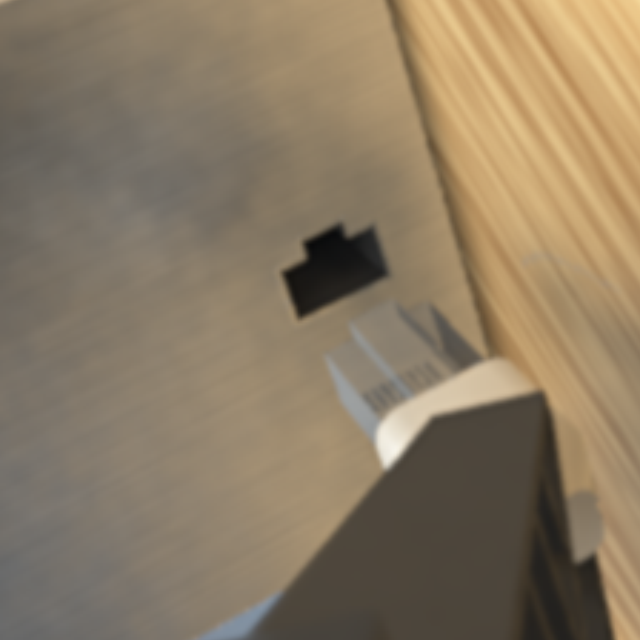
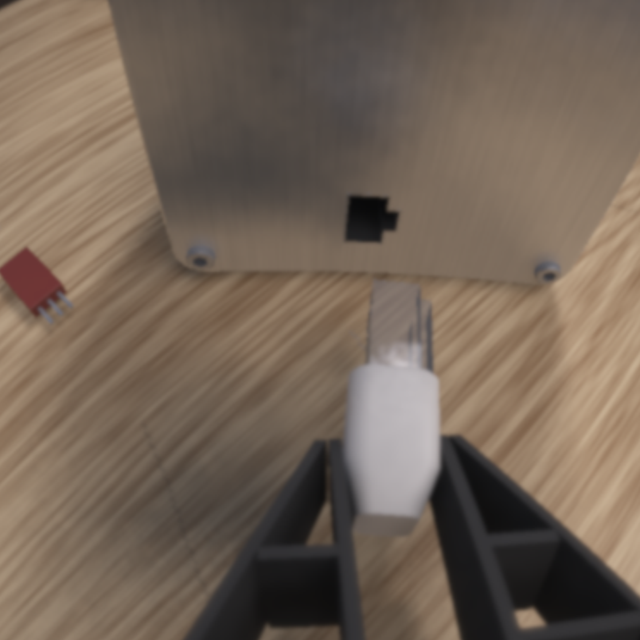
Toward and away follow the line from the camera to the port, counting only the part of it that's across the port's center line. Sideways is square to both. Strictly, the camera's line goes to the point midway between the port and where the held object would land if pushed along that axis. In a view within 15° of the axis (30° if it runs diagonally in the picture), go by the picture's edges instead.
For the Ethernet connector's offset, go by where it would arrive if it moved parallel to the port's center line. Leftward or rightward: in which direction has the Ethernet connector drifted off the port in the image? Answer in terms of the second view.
Rightward

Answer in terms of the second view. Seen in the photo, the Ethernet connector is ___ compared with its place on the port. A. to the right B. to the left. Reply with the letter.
A

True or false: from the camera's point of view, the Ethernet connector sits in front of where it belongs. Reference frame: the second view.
True

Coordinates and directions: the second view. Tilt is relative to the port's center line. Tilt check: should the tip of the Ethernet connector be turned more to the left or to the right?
left

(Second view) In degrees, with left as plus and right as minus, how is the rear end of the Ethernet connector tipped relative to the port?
+4°

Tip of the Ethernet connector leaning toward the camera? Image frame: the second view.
No
